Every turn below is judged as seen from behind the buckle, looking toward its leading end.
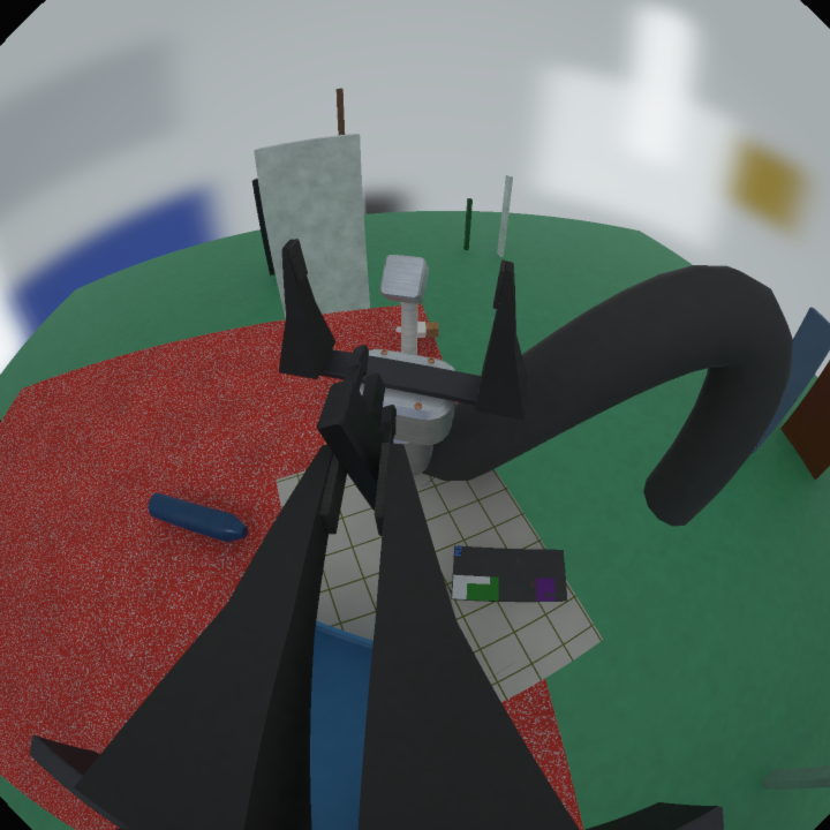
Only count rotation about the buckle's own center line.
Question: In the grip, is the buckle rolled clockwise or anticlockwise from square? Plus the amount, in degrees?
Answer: 17 degrees anticlockwise
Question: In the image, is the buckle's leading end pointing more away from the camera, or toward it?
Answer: away
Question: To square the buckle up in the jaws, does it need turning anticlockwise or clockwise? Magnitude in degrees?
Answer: 17 degrees clockwise
